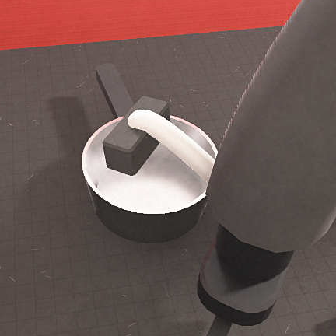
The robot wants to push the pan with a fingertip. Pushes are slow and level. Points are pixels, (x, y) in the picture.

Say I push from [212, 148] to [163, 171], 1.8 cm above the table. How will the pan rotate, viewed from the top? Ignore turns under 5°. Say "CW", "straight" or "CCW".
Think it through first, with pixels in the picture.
In the picture, it goes mostly left.
The center of mass is at [147, 178].
The push's line passes through the center of mass.
Pushing left, through the center of mass, slides it with almost no turn.
Answer: straight
